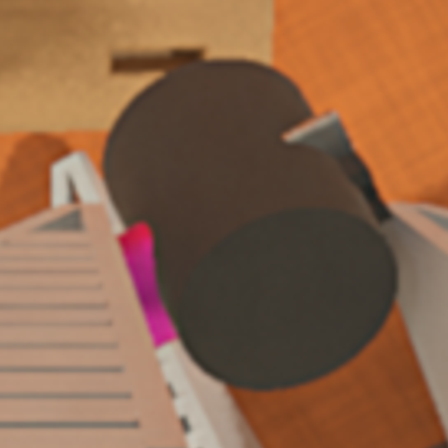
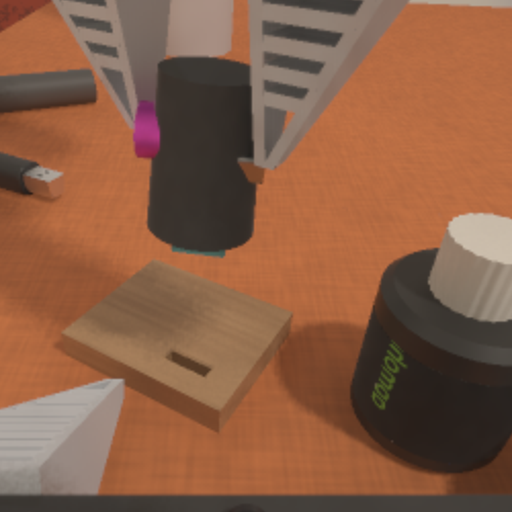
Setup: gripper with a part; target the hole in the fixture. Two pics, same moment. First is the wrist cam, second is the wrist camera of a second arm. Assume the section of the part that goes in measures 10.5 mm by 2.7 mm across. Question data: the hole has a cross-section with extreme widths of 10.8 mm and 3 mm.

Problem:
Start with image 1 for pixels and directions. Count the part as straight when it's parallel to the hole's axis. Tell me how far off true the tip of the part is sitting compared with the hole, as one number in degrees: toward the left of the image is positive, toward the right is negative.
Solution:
3.2°
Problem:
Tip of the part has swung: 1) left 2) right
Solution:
1
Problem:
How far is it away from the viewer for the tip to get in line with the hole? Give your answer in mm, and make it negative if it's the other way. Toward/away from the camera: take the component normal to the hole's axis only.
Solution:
3.1
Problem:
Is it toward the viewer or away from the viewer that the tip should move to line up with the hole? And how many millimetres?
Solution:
3.1 mm away
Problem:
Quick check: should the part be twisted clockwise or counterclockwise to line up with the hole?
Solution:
clockwise
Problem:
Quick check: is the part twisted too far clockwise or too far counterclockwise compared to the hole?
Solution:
counterclockwise
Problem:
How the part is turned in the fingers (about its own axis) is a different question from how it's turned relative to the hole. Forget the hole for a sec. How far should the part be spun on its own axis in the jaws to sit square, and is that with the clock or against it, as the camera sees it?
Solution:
27.5 degrees with the clock
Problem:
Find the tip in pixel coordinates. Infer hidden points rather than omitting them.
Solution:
(194, 125)
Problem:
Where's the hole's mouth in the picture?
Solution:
(157, 62)
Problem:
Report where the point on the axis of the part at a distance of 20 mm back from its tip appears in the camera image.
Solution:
(242, 215)
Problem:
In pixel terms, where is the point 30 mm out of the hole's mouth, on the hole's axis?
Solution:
(192, 164)
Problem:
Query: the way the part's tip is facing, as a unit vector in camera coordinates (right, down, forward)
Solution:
[-0.06, -0.25, 0.97]
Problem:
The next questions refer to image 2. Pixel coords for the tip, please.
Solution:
(198, 251)
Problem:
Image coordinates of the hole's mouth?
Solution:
(187, 361)
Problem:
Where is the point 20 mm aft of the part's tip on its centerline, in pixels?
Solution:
(205, 156)
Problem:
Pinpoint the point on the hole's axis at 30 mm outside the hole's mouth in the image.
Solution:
(187, 252)
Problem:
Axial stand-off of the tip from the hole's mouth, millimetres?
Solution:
28.5 mm
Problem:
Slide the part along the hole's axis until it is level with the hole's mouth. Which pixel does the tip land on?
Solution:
(197, 353)
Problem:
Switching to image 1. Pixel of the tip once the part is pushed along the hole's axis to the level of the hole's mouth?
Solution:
(161, 34)
